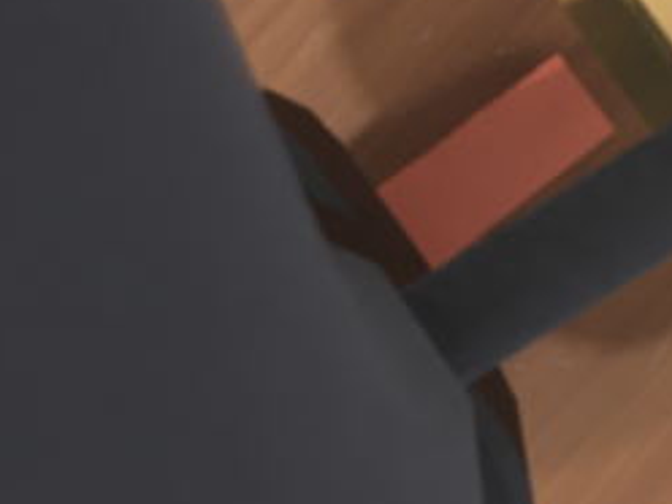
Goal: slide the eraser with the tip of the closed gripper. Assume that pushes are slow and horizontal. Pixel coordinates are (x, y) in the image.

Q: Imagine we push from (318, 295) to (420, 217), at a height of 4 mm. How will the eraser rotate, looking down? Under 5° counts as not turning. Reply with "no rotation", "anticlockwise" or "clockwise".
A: no rotation
